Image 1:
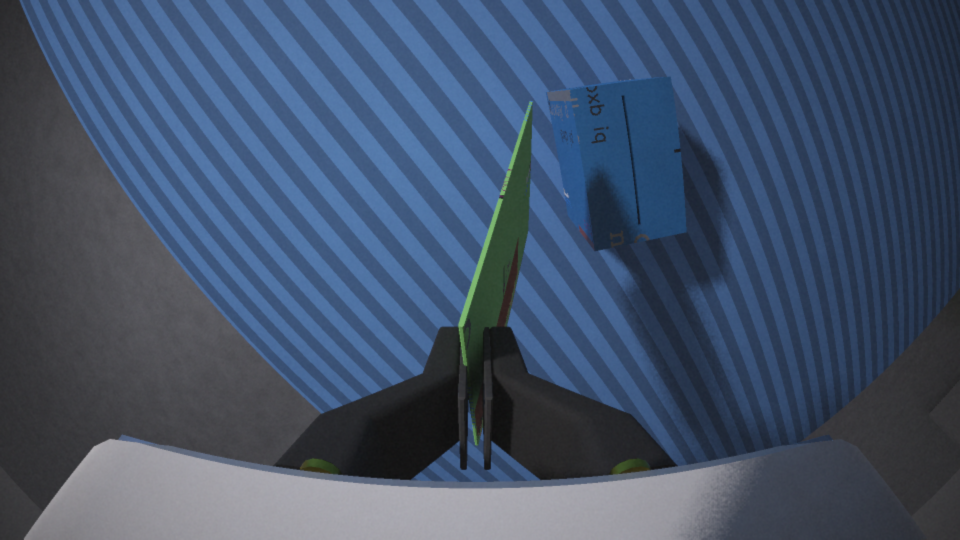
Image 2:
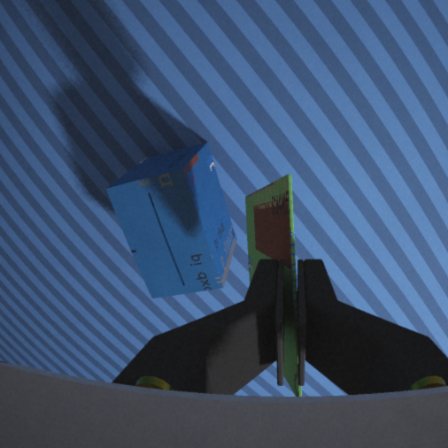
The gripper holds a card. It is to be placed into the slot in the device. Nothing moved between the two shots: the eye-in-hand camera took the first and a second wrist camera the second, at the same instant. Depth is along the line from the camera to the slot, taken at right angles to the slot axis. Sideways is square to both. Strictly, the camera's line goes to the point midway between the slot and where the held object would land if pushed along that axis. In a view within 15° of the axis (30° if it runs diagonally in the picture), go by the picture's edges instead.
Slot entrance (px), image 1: (632, 162)
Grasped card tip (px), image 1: (529, 172)
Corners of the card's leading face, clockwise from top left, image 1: (529, 104), (532, 104), (528, 228), (526, 228)
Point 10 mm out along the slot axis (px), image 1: (641, 166)
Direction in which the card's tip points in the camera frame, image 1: [0.23, -0.70, 0.67]
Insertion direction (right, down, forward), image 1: [0.00, -0.38, 0.93]
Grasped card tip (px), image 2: (249, 257)
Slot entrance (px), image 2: (166, 241)
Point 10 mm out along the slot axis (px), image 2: (160, 251)
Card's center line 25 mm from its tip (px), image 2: (256, 263)
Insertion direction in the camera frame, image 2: [0.00, -0.38, 0.93]
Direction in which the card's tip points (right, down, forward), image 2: [-0.23, 0.04, 0.97]
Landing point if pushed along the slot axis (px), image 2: (252, 238)
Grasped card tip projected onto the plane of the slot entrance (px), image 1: (523, 164)
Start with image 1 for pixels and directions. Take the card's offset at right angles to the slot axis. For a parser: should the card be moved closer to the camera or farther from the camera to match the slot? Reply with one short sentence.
It should be moved farther from the camera.
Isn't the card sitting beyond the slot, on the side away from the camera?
No
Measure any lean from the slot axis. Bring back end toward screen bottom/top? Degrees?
Toward screen top, 27°
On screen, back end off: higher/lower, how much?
Lower, 27°
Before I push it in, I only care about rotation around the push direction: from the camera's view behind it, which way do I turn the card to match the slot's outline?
Counterclockwise
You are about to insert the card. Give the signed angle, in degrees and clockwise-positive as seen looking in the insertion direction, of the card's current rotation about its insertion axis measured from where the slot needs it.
+13°
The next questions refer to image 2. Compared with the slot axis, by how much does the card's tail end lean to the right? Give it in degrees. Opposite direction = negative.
2
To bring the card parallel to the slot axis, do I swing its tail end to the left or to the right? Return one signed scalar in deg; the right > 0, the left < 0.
-2
